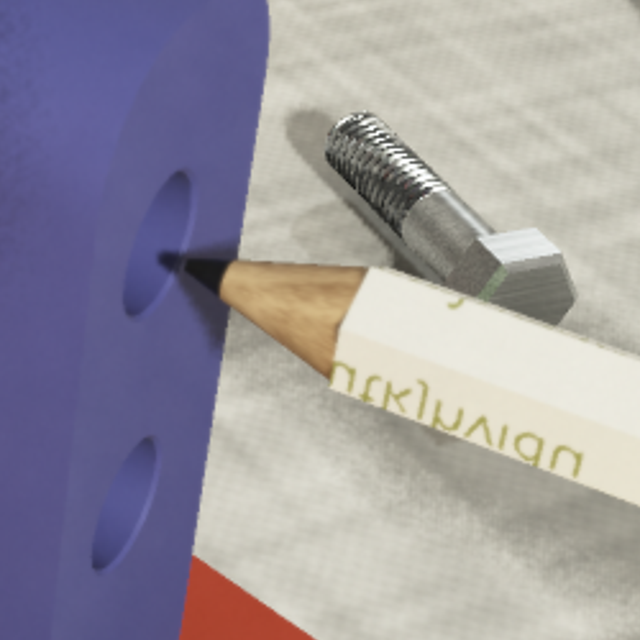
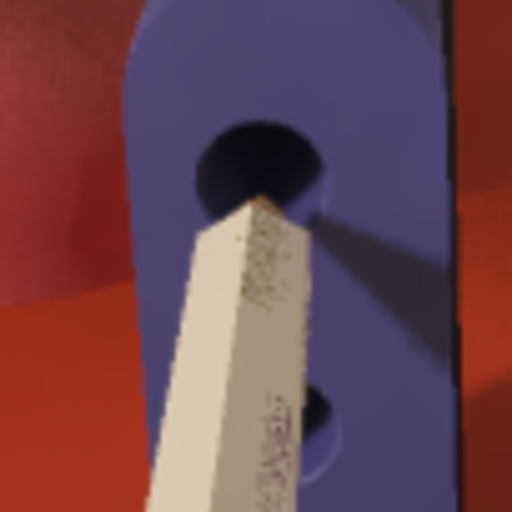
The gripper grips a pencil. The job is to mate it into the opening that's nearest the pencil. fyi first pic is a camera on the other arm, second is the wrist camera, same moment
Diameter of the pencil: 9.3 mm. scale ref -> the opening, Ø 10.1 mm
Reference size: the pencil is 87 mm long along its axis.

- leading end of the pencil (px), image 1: x=187, y=264
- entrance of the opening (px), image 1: x=161, y=245
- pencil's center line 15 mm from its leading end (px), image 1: x=402, y=342
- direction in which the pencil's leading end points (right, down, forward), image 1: [-0.85, -0.32, 0.41]
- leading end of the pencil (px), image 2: x=262, y=200
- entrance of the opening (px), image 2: x=262, y=182
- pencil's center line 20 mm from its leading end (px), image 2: x=249, y=306
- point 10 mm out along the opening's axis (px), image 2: x=256, y=231
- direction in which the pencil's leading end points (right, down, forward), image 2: [-0.07, -0.36, 0.93]
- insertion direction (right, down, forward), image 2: [-0.07, -0.36, 0.93]
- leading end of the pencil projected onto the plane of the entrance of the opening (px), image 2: x=263, y=191
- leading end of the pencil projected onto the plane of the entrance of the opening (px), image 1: x=160, y=254
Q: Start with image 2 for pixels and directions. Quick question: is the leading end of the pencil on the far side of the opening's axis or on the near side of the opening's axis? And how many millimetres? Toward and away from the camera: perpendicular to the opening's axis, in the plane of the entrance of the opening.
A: 0.7 mm to the far side
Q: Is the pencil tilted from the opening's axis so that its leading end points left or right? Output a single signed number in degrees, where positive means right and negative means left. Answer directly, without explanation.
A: 0
